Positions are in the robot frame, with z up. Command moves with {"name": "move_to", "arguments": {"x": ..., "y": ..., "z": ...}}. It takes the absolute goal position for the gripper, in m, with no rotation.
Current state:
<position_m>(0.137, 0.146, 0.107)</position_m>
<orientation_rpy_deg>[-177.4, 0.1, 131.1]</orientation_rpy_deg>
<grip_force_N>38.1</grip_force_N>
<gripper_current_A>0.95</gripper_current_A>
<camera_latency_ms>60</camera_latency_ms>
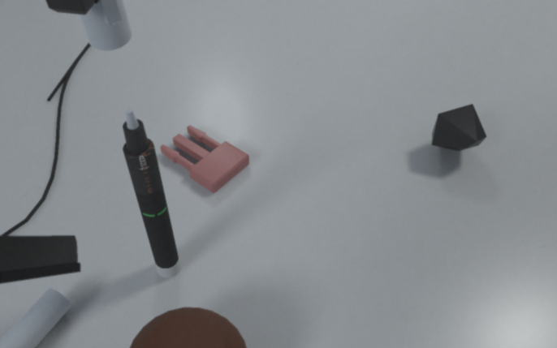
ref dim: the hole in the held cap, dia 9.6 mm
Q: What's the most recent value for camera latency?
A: 60 ms

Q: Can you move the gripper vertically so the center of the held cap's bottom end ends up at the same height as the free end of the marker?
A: {"name": "move_to", "arguments": {"x": 0.137, "y": 0.146, "z": 0.078}}

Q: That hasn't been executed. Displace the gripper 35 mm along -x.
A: {"name": "move_to", "arguments": {"x": 0.102, "y": 0.146, "z": 0.107}}
